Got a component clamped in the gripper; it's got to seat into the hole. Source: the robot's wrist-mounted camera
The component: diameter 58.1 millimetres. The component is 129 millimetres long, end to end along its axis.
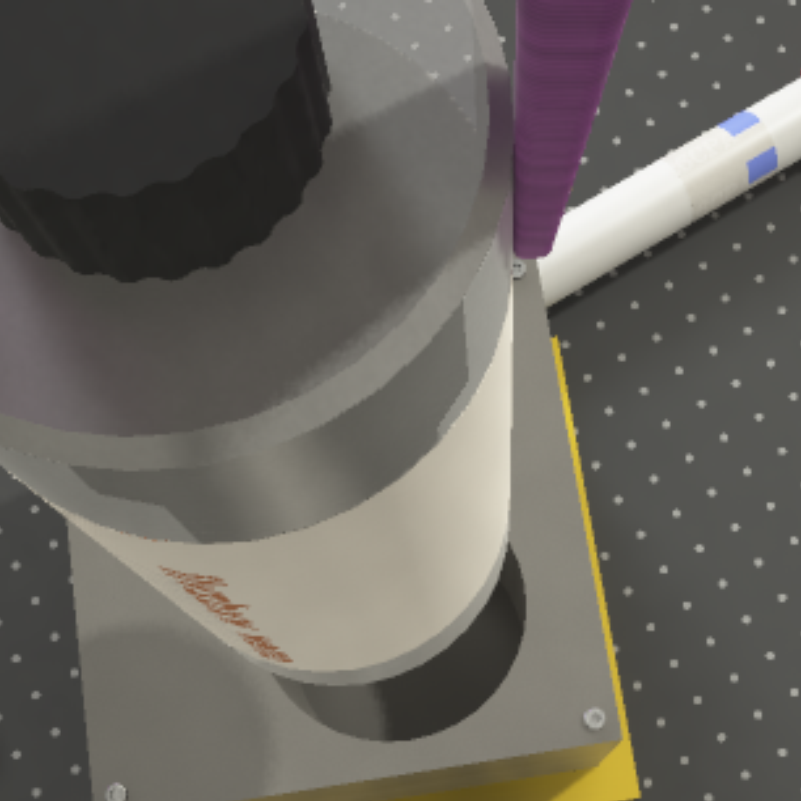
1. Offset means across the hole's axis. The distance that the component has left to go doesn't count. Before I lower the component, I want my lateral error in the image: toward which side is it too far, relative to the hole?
The left.
